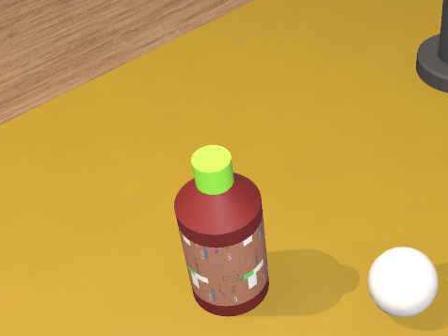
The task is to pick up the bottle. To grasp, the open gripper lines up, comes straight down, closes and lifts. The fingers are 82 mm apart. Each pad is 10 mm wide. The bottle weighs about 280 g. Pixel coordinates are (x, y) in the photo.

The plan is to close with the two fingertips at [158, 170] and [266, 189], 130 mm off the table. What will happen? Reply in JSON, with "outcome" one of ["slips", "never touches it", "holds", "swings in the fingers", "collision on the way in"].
{"outcome": "holds"}
